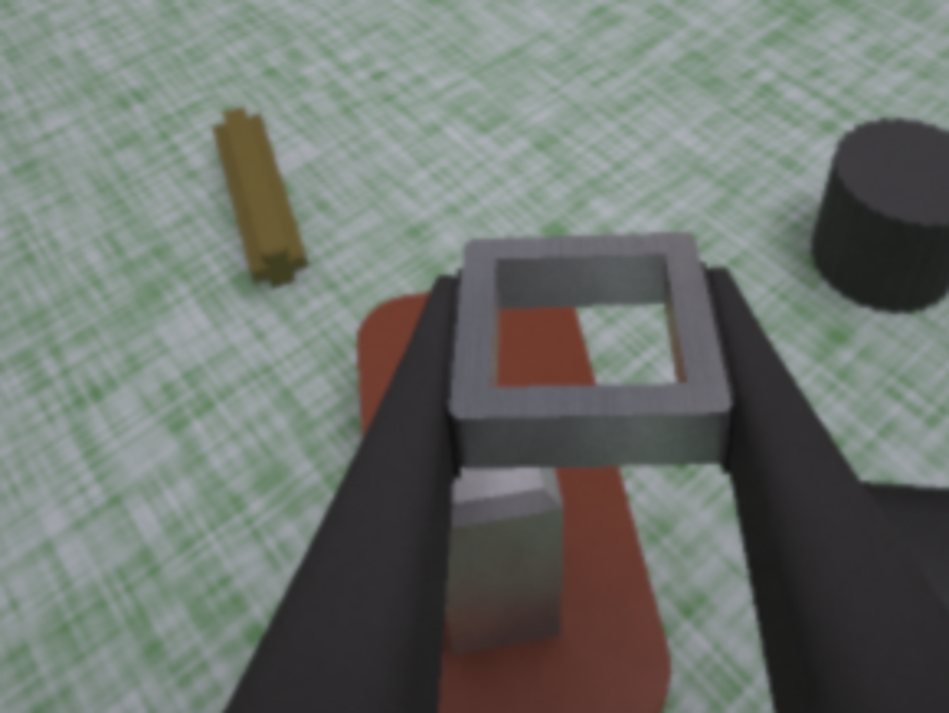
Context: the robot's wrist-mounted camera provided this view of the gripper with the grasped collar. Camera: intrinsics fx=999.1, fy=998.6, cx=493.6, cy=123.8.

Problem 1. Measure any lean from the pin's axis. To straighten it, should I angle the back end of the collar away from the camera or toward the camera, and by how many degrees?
Toward the camera, 10 degrees
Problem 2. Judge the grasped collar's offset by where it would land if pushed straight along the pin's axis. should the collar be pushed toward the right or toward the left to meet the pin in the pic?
toward the left
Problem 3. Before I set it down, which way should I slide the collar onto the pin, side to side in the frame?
Left
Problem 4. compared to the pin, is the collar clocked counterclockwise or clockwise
clockwise
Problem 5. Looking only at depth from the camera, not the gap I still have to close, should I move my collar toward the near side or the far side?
Toward the far side.
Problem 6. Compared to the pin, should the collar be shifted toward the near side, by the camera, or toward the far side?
Toward the far side, 6 mm.
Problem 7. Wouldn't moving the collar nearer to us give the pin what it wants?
No
